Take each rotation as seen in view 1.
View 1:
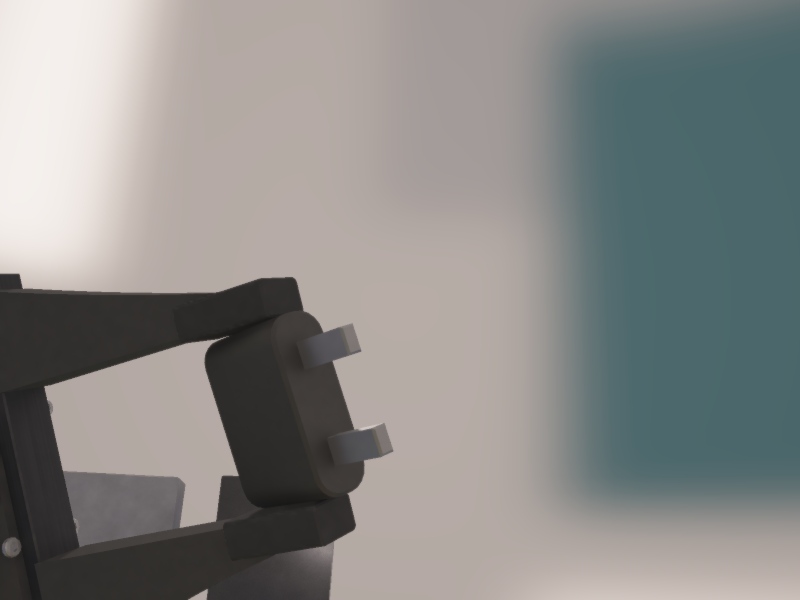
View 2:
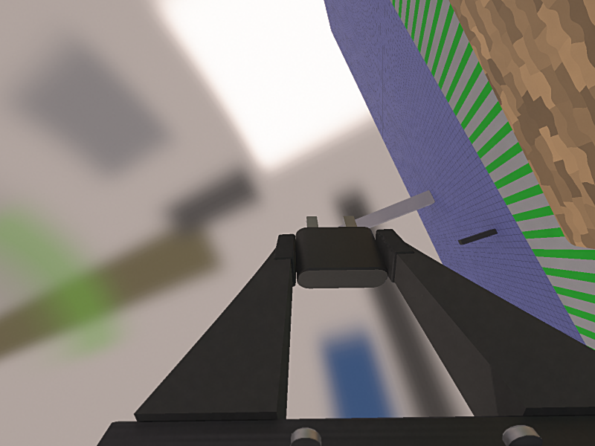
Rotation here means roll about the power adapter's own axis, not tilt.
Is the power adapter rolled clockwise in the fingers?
No

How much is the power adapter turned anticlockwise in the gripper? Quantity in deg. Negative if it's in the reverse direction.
+4
